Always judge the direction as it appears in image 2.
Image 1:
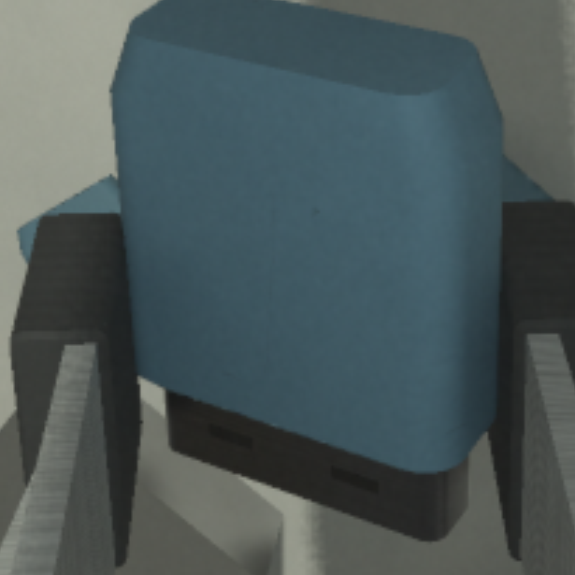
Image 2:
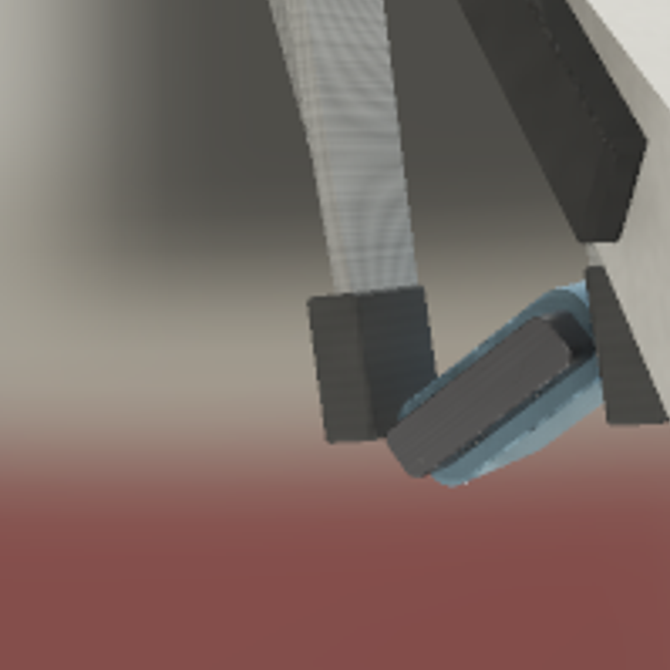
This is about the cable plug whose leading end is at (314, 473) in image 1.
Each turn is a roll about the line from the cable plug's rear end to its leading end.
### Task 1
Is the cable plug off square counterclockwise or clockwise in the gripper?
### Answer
counterclockwise
